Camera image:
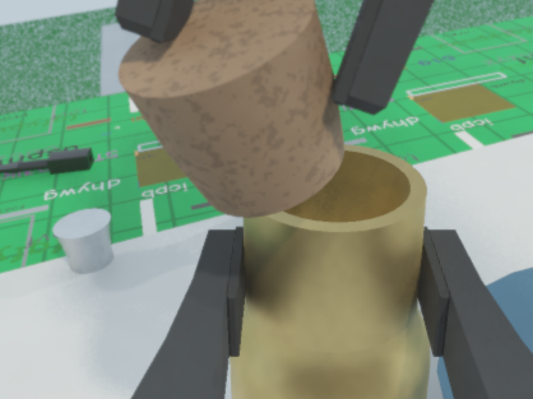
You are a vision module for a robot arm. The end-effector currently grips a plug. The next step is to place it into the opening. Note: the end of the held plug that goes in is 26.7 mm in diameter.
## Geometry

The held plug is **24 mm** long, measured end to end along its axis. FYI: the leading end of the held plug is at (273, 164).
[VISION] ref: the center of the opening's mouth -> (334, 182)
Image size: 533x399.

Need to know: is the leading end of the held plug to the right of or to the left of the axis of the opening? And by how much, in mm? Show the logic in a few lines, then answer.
Leading end at (273, 164), opening at (334, 182)
Gap along the axis ≈ 12.0 mm
Pushed straight in, it lands at (274, 231)
Its miss has a component of 59.3 px to the left
Scale that way ≈ 5.84 px/mm
Offset = 59.3 / 5.84 = 10.2 mm
So: 10.2 mm left

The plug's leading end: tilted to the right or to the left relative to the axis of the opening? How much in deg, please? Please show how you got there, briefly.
Leading end at (273, 164)
20 mm back along its center line: (224, 56)
If it were straight, that would be at (271, 38)
The difference has a component of 45.2 px to the left
At about 7.14 px/mm, that's 45.2 / 7.14 = 6.3 mm
Its back end leans asin(6.3 / 20) = 18° that way, so its leading end points to the right
So: 18° right

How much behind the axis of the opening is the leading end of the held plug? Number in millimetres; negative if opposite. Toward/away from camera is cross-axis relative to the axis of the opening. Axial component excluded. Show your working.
Leading end at (273, 164), opening at (334, 182)
Gap along the axis ≈ 12.0 mm
Pushed straight in, it lands at (274, 231)
Its miss has a component of 49.2 px toward the viewer
Scale that way ≈ 2.95 px/mm
Offset = 49.2 / 2.95 = 16.7 mm
So: -16.7

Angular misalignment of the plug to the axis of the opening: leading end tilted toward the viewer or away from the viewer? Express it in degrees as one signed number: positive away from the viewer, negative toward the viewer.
12

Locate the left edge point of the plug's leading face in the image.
(205, 181)

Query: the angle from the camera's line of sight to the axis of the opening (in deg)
62

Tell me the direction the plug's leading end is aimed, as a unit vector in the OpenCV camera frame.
[0.32, 0.77, 0.55]

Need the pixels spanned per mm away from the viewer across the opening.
2.6

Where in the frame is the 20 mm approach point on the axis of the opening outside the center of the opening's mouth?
(336, 78)

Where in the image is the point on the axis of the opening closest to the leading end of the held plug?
(335, 121)
